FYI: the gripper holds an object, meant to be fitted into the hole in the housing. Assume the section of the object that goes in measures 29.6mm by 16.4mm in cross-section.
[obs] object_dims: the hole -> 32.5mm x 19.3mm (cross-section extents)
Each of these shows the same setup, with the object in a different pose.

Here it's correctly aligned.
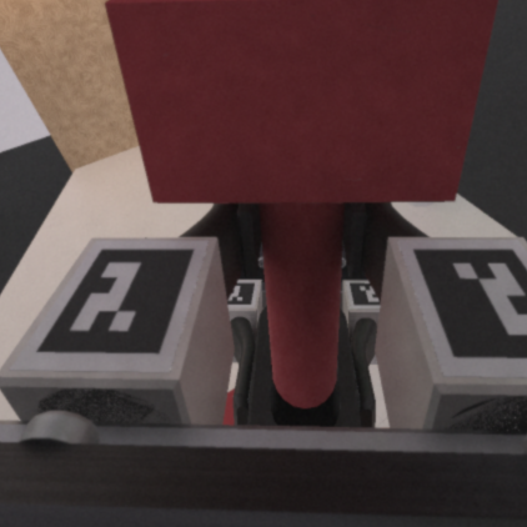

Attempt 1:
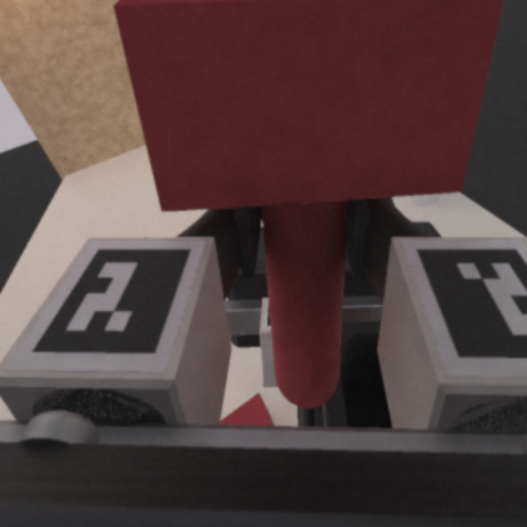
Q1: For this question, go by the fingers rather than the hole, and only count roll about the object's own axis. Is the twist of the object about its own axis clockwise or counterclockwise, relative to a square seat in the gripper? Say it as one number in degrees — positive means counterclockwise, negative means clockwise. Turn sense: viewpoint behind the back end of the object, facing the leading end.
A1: 5
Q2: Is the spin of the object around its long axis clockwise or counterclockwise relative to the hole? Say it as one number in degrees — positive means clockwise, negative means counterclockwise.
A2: -3
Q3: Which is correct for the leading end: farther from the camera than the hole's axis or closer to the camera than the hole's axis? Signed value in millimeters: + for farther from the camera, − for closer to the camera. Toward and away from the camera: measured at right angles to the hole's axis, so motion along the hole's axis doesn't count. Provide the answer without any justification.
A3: 3.0
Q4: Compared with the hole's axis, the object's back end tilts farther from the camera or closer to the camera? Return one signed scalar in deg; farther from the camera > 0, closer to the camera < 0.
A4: 0
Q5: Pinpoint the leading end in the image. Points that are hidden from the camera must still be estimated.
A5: (303, 342)
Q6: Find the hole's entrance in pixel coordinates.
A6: (380, 396)

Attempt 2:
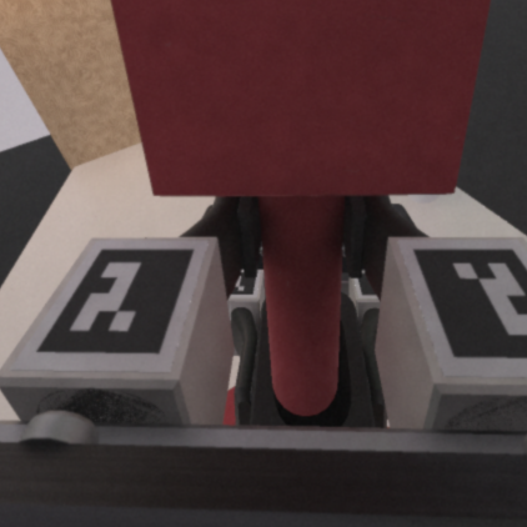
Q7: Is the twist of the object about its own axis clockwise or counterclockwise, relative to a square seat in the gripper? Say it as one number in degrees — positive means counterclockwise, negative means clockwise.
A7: 0
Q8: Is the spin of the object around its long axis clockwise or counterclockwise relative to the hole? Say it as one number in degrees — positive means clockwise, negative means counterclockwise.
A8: 0
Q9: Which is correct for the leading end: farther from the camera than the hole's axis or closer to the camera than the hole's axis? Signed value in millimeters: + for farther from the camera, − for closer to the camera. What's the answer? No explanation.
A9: 1.5
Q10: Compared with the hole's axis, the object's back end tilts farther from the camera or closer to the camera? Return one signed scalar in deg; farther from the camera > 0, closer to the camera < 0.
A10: 2
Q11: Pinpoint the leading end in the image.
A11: (304, 348)
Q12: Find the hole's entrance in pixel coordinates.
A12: (311, 357)

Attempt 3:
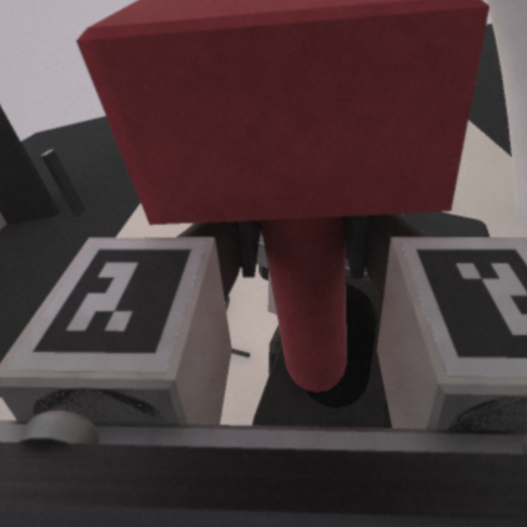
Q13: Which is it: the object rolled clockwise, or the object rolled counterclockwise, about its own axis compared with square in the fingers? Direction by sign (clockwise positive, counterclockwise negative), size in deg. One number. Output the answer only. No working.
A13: 0
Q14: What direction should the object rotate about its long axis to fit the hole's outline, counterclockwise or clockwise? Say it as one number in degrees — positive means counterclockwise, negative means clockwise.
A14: -19
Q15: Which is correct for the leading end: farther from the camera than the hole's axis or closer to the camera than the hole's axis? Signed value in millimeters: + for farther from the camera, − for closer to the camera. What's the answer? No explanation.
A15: 1.1
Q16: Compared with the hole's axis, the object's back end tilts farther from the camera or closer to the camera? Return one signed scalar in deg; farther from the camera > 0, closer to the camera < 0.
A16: -3
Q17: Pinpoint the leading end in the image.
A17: (314, 328)
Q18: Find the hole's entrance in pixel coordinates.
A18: (338, 336)

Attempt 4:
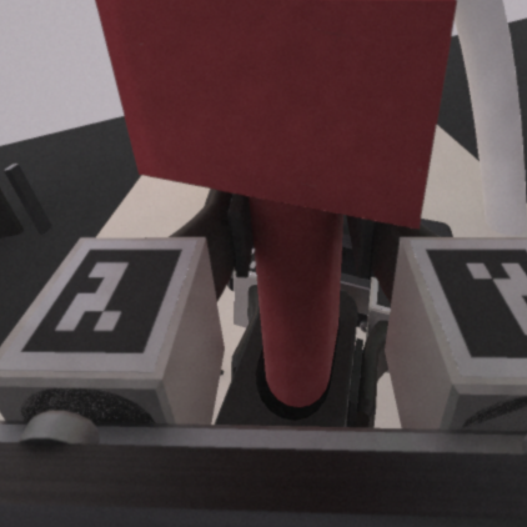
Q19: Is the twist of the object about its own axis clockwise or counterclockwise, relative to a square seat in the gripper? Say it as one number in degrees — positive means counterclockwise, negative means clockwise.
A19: -16
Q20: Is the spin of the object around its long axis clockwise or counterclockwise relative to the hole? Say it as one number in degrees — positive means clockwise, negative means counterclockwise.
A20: 0
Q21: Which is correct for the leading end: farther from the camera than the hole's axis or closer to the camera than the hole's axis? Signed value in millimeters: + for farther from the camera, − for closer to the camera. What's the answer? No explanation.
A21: 0.3
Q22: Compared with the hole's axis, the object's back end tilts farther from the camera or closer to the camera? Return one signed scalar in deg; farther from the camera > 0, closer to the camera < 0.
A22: 0
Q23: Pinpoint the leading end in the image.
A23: (304, 342)
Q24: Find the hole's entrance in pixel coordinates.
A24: (300, 345)

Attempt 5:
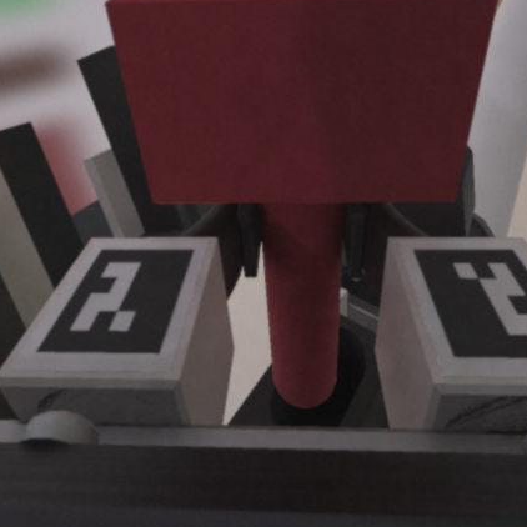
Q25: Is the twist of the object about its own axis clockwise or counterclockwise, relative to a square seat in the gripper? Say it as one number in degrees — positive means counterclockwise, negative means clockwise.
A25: 0
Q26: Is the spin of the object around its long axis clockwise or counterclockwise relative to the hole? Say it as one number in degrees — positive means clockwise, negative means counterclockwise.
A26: -36
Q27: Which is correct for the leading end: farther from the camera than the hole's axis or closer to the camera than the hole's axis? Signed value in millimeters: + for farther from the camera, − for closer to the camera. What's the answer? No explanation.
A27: 2.8
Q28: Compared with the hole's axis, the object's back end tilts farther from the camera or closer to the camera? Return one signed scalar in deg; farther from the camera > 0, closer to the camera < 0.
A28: -7
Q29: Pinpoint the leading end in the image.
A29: (303, 342)
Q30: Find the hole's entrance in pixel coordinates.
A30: (320, 378)

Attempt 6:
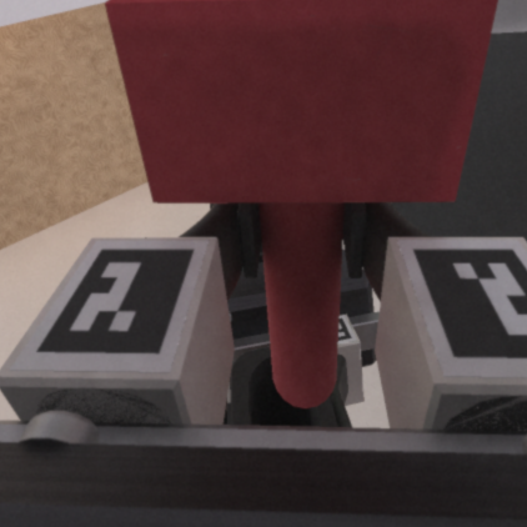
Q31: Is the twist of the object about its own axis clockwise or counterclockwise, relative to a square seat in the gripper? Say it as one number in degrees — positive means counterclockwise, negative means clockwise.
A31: 0
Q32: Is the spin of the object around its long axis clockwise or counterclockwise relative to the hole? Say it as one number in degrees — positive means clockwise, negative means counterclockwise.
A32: 12
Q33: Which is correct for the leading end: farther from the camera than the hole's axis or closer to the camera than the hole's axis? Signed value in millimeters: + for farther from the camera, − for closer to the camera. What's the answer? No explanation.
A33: 3.0
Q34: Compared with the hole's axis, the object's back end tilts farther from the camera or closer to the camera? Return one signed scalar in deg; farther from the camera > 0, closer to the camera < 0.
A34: -8
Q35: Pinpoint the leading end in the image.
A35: (303, 342)
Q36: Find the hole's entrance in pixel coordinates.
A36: (283, 412)

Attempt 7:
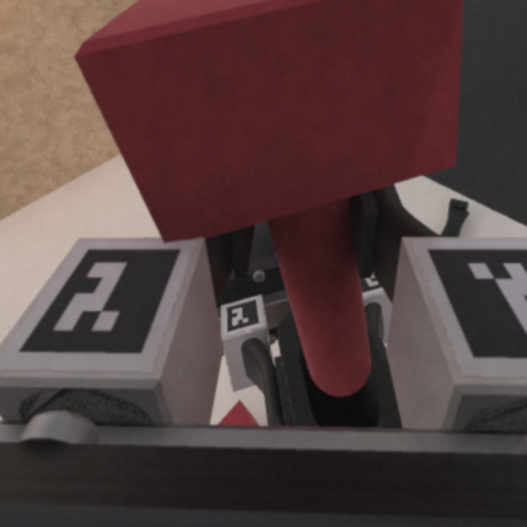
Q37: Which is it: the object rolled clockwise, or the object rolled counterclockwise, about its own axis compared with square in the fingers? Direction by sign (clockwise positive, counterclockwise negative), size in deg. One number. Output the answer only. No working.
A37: -13
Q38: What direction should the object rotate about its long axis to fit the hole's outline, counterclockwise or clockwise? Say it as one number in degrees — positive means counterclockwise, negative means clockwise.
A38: 2
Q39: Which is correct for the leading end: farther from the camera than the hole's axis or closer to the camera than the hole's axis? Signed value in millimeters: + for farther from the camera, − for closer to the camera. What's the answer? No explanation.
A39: 2.2
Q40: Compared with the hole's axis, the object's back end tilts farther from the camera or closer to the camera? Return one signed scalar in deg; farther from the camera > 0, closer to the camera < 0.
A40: -2
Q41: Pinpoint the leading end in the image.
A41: (330, 332)
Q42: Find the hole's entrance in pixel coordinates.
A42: (335, 368)
